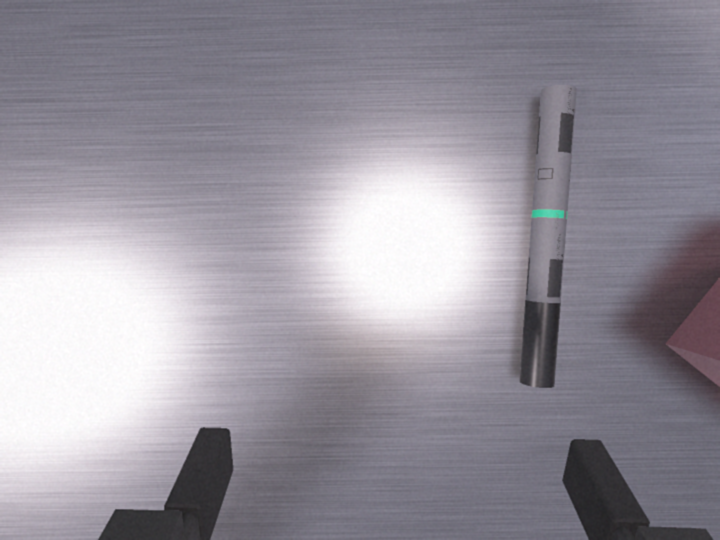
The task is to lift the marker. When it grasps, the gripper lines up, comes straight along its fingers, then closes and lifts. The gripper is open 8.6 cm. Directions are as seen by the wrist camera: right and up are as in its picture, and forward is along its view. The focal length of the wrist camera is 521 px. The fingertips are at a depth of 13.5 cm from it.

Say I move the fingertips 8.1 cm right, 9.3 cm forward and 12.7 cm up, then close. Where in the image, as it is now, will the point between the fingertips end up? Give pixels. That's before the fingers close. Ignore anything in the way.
(569, 87)

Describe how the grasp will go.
The fingers miss it, and close on air.
